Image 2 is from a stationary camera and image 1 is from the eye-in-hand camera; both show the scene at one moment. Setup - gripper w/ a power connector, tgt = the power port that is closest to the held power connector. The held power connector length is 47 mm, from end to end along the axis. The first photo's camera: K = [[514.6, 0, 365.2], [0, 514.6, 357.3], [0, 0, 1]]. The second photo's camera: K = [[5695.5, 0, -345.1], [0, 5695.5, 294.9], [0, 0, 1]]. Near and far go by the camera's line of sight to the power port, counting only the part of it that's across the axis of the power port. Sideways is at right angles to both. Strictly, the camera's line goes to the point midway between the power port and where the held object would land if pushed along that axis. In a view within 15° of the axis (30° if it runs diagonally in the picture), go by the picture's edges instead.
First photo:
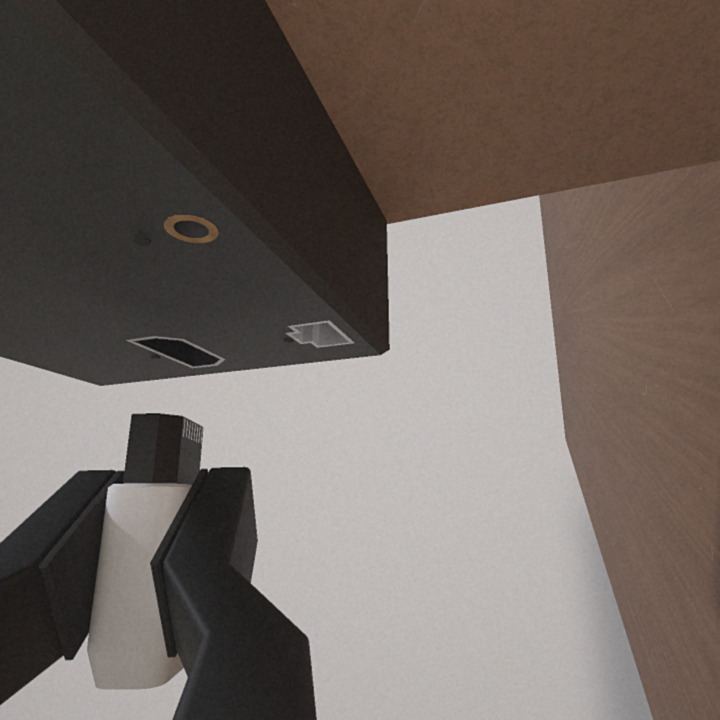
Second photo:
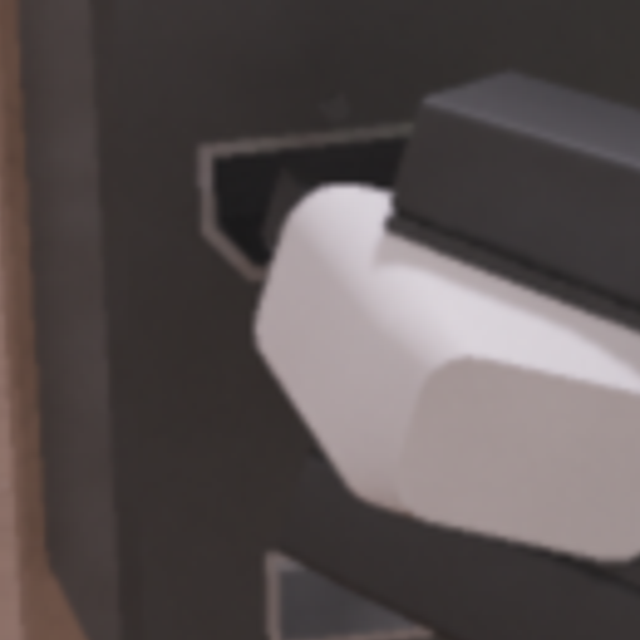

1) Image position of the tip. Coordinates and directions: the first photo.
x=172, y=421
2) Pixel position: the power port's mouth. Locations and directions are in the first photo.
x=183, y=352
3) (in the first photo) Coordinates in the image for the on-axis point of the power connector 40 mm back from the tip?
x=151, y=632
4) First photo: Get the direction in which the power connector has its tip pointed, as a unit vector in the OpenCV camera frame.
[-0.01, -0.96, 0.29]
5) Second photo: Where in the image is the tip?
x=384, y=248
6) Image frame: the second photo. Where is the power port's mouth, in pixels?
x=338, y=201
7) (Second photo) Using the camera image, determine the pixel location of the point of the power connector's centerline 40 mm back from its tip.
x=518, y=426
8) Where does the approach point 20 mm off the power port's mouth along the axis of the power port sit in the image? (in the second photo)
x=401, y=281
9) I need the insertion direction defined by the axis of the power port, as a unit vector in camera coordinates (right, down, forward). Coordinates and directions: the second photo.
[-0.12, -0.32, 0.94]
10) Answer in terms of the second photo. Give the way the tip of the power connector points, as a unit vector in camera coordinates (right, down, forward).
[-0.11, -0.31, 0.94]
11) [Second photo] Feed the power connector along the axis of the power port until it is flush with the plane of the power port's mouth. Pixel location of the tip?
x=337, y=189
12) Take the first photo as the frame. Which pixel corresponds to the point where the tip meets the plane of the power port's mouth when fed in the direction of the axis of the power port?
x=179, y=353
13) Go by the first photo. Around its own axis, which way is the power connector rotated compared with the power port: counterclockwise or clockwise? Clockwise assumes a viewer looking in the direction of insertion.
clockwise
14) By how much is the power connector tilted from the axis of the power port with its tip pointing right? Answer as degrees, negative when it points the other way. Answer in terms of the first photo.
0
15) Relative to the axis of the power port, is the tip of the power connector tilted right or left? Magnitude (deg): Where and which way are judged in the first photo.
0°
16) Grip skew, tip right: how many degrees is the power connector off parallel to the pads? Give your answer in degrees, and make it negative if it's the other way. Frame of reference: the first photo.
1
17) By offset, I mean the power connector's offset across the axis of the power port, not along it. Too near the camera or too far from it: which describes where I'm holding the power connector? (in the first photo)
Too far from it.
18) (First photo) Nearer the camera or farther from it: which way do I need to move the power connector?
Nearer the camera.
